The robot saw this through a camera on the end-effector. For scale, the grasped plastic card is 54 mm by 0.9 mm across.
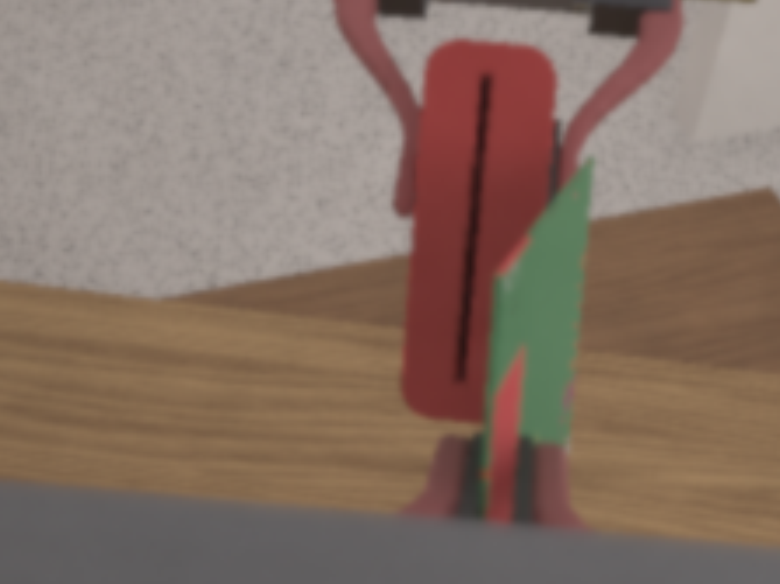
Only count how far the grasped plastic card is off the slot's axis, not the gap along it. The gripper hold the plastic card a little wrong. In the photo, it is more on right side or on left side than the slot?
Right side
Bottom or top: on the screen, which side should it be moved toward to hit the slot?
top
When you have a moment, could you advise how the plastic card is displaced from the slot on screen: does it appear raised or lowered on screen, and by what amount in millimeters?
Lowered, 12.9 mm
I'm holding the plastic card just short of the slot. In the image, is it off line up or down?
down
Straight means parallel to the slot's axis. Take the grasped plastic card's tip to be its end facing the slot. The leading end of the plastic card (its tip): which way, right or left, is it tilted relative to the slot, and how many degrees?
Right, 8°
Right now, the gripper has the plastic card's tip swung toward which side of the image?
Right
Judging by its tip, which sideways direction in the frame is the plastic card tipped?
Right
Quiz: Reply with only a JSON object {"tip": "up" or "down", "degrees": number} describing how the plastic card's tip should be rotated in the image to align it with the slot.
{"tip": "down", "degrees": 3}
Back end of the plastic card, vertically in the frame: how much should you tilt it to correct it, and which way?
3°, up
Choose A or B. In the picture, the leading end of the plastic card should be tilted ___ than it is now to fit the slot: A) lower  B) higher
A
